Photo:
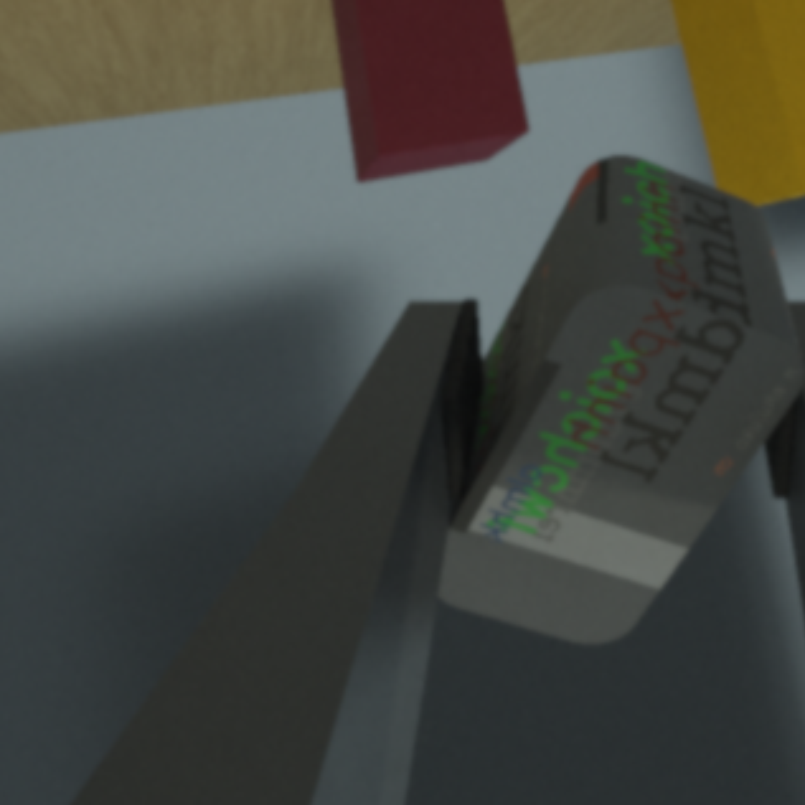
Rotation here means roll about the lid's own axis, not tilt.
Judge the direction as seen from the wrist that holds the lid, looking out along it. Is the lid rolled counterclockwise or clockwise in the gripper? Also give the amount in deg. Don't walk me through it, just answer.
Clockwise, 25°
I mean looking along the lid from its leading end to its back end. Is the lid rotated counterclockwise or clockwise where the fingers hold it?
Counterclockwise
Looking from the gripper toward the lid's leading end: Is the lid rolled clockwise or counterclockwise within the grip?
Clockwise
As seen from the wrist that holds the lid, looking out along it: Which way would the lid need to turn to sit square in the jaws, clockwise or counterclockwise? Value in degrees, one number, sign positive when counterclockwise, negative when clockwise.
25
